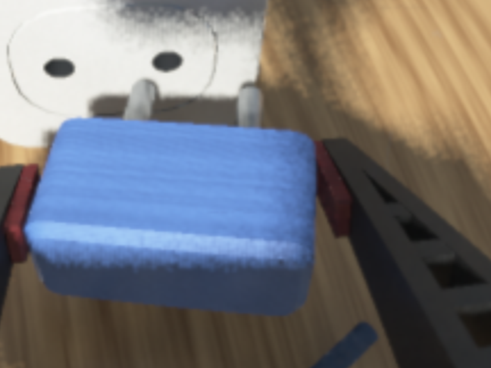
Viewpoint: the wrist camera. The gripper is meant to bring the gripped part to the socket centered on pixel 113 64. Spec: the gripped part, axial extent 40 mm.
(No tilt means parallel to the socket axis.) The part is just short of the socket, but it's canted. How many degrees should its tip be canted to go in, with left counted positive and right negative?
+11.6°

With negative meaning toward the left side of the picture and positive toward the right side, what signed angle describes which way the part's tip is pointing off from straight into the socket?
+11.6°

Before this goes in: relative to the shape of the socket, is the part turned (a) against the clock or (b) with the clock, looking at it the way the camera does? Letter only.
a

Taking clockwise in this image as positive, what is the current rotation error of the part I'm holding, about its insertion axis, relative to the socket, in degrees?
-3.3°

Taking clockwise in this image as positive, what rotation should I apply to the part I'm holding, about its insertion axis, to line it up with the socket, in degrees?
+3.3°

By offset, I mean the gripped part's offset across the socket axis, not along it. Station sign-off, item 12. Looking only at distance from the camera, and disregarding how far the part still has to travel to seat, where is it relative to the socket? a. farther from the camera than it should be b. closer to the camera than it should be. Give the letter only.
a

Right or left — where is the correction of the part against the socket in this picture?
Left

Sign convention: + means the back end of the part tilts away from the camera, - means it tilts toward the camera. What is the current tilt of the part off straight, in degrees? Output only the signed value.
-10.0

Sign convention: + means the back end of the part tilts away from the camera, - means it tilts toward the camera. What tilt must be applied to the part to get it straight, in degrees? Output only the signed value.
+10.0

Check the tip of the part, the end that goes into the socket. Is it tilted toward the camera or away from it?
Away from it
